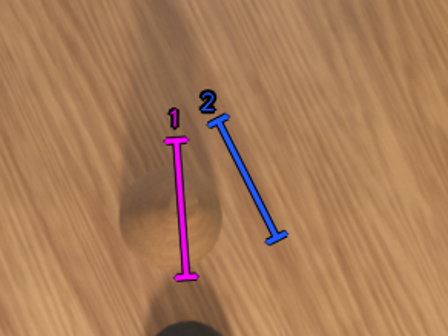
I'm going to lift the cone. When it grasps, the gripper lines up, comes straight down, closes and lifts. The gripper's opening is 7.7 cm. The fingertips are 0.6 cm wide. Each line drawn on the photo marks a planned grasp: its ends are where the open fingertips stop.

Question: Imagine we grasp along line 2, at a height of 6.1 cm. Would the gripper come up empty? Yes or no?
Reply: Yes
